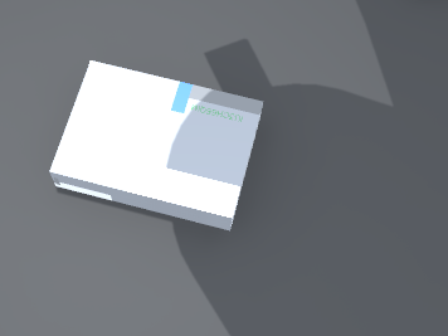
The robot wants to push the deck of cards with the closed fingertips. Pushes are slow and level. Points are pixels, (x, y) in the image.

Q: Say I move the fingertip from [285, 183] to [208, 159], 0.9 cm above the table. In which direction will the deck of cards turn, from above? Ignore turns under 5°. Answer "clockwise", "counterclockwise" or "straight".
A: straight
